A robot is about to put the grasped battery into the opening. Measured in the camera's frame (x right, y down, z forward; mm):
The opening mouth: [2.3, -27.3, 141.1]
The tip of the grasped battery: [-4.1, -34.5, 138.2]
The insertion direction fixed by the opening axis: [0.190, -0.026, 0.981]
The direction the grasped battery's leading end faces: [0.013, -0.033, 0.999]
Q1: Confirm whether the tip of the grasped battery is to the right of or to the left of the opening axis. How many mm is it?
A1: Left, 6 mm

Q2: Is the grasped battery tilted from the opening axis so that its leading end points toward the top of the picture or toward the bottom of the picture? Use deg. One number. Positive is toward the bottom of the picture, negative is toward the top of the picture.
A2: 0

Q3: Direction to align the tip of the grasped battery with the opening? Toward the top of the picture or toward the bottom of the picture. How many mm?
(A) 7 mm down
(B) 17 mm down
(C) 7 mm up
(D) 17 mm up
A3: A

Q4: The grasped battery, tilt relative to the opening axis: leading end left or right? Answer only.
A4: Left
